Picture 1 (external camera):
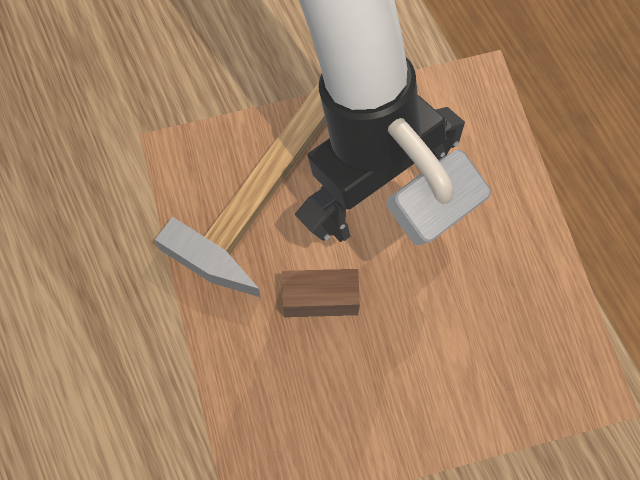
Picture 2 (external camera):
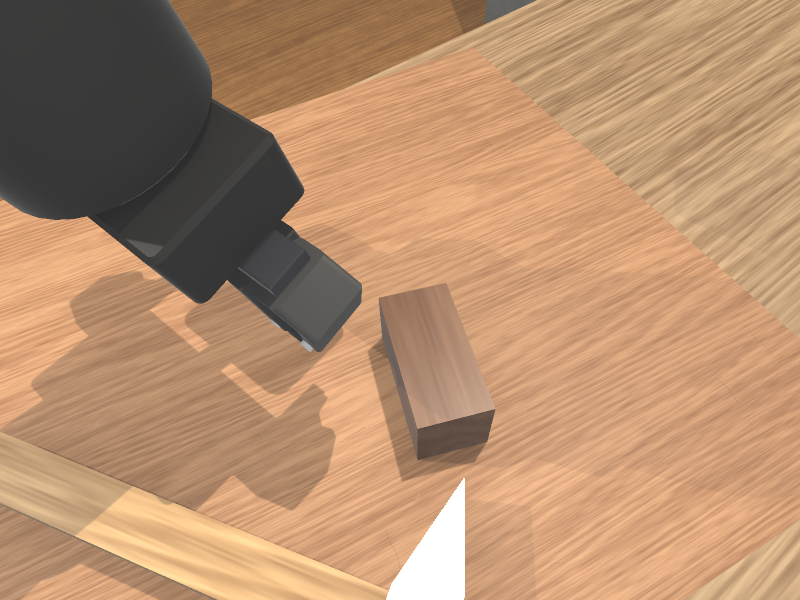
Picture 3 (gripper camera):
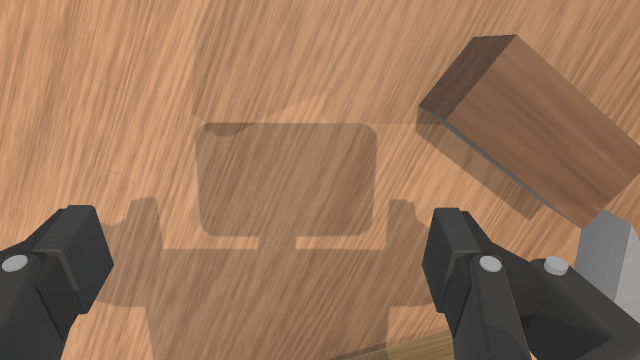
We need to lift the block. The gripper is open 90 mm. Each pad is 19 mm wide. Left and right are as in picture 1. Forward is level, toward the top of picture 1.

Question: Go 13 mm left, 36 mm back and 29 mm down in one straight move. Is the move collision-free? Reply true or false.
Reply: false
